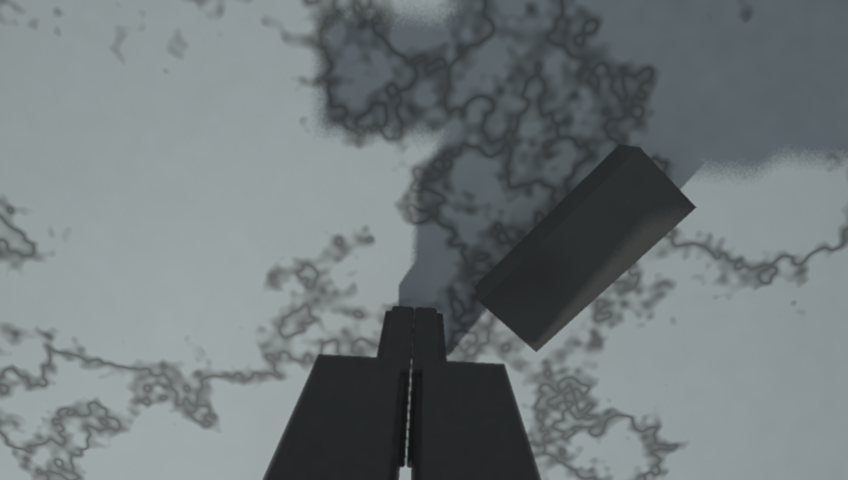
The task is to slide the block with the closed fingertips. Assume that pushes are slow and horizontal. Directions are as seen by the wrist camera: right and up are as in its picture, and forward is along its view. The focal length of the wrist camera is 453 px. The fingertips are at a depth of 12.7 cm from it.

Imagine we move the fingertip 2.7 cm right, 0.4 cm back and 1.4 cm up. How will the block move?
It slides along with almost no turn.
